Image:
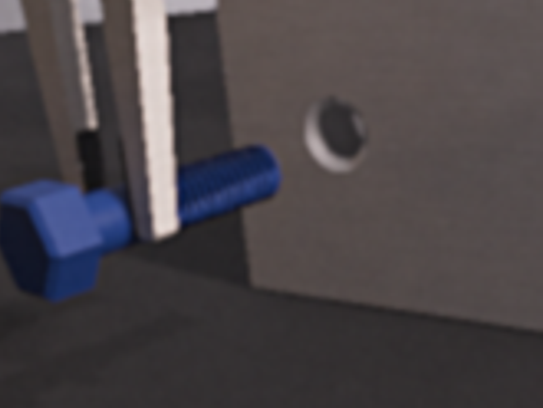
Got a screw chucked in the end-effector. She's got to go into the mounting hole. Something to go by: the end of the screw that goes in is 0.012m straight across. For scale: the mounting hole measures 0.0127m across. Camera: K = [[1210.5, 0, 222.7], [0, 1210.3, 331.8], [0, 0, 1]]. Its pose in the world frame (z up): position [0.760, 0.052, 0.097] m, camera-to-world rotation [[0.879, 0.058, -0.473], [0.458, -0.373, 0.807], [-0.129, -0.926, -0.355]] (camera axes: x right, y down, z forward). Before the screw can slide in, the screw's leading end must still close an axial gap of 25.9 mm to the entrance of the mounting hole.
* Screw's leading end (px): [262, 171]
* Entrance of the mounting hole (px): [336, 134]
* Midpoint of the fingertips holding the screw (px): [123, 229]
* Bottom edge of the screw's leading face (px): [271, 198]
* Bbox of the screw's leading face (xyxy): [243, 143, 281, 198]
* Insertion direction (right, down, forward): [0.65, -0.35, 0.68]
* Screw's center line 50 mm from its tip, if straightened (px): [83, 245]
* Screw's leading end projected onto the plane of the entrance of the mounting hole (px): [336, 140]
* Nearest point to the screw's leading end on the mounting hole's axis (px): [261, 164]

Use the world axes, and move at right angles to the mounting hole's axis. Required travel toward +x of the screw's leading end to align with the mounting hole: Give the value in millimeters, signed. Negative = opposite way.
0.0

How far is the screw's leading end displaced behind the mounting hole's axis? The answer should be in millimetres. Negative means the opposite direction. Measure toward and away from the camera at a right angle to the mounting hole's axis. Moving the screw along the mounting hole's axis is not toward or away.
0.5

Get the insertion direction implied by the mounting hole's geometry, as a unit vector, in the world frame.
[0.23, 0.97, 0.00]

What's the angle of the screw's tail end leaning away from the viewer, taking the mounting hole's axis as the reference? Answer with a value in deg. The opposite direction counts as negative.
8

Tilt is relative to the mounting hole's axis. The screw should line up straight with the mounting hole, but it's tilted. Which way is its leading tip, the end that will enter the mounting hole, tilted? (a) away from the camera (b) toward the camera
b

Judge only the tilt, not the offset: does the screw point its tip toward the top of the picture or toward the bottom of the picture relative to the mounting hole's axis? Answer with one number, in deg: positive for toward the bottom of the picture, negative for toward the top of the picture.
4

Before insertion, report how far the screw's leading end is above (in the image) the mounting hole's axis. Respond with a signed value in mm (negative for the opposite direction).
-1.3

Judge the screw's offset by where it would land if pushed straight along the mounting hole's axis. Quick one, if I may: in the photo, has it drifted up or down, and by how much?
Down, 1.3 mm

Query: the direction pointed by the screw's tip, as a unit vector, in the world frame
[0.37, 0.93, -0.01]

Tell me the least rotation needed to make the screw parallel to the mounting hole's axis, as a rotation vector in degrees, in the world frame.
[1, 0, 9]
